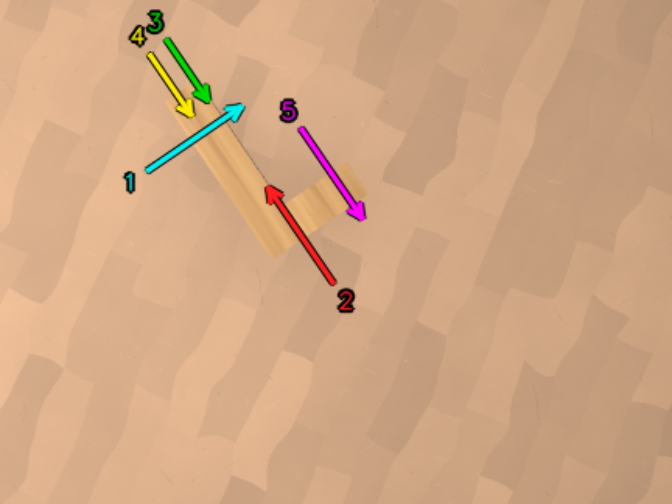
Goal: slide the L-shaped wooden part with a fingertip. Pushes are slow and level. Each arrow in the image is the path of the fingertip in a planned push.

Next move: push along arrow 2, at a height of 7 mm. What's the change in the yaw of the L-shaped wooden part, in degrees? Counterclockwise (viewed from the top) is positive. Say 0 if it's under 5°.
0
